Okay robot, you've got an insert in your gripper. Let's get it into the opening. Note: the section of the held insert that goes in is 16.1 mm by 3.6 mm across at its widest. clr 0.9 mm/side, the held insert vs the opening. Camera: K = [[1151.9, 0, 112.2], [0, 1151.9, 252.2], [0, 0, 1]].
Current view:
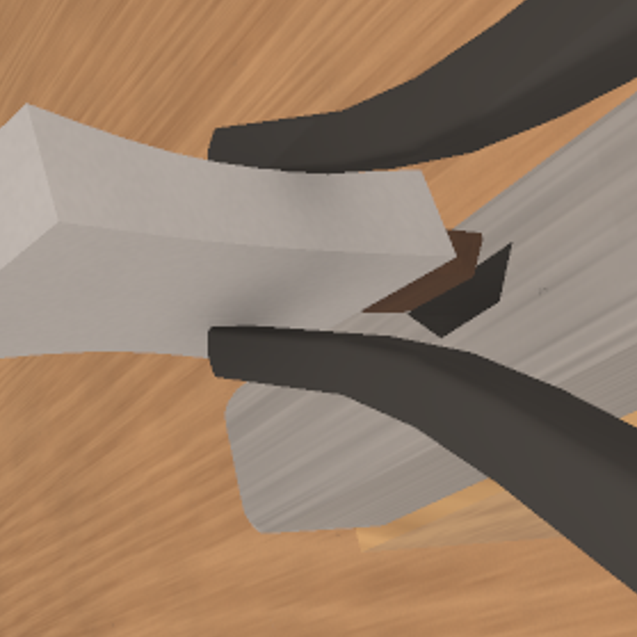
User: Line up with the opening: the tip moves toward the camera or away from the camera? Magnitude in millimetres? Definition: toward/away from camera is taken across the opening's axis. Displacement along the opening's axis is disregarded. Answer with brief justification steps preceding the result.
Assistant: Tip at (436,280), opening at (463,300)
Gap along the axis ≈ 8.1 mm
Pushed straight in, it lands at (492,283)
Its miss has a component of 28.5 px toward the camera
Scale that way ≈ 6.04 px/mm
Offset = 28.5 / 6.04 = 4.7 mm
Answer: away, 4.7 mm

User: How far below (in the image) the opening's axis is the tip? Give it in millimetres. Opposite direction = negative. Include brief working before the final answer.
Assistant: Tip at (436,280), opening at (463,300)
Gap along the axis ≈ 8.1 mm
Pushed straight in, it lands at (492,283)
Its miss has a component of 17.8 px up in the image
Scale that way ≈ 8.51 px/mm
Offset = 17.8 / 8.51 = 2.1 mm
Answer: -2.1

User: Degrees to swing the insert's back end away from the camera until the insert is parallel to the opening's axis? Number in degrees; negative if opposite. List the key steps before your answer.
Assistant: If it were straight, the insert would be seen about 49° from end-on
It's seen about 34° from end-on
Its back end leans 49 - 34 = 15° toward the camera, so its tip points away from the camera
Answer: +15

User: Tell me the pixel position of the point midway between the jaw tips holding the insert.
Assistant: (228,252)

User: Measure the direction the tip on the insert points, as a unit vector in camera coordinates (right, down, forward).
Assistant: [0.76, 0.05, 0.65]

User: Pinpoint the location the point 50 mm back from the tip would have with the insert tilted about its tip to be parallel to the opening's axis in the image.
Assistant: (20,260)
